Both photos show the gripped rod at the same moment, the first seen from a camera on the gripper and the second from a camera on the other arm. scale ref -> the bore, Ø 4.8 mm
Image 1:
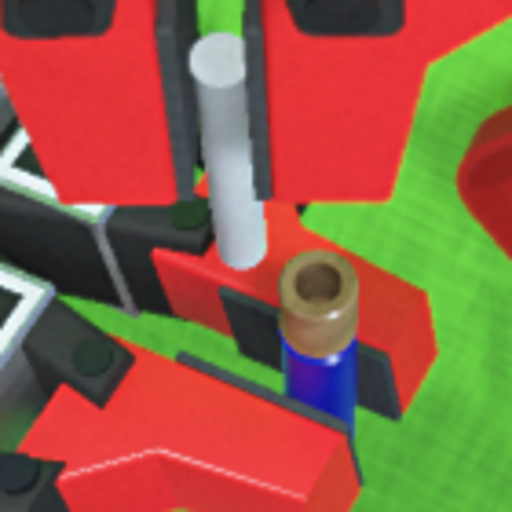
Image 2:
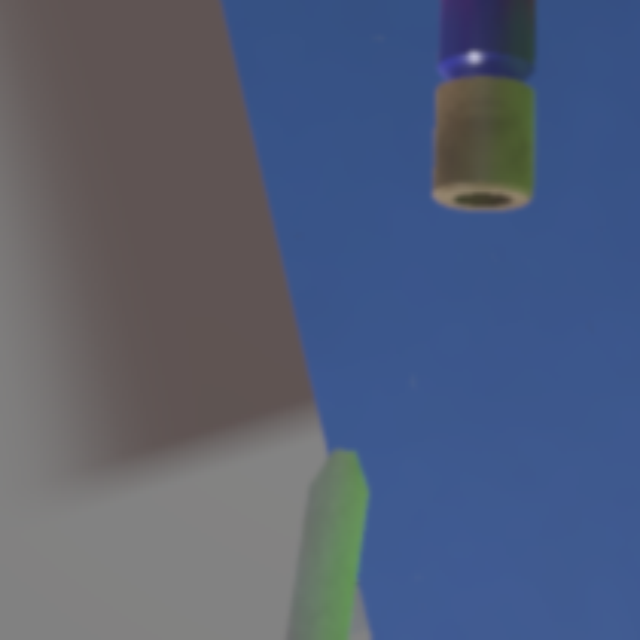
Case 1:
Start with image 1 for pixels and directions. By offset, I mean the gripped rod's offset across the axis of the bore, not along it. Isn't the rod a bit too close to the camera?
Yes
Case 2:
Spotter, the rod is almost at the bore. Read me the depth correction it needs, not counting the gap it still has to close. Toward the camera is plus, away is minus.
-7 mm
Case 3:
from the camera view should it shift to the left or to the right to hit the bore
to the right
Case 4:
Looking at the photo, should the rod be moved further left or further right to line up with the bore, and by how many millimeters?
Further right, 7 mm
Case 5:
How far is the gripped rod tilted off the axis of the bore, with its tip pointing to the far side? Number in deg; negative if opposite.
6.7
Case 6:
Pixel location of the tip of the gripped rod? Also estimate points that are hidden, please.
(242, 256)
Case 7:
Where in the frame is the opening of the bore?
(318, 283)
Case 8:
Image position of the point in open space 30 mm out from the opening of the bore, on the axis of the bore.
(315, 121)
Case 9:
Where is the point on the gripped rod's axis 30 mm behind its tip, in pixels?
(225, 108)
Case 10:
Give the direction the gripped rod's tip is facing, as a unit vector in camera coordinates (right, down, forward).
[-0.02, 0.42, 0.91]
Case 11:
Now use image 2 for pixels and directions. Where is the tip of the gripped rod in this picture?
(344, 450)
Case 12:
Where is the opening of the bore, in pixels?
(483, 199)
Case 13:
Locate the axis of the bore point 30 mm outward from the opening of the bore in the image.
(472, 616)
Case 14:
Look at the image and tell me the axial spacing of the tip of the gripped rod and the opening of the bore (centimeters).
1.9 cm
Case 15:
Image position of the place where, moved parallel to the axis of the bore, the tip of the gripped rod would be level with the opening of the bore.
(359, 192)
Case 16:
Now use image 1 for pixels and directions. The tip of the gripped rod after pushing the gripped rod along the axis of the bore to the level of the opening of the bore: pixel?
(250, 349)
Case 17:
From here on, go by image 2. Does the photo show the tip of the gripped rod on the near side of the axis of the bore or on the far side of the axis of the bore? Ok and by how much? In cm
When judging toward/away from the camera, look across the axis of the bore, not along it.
near side, 0.1 cm
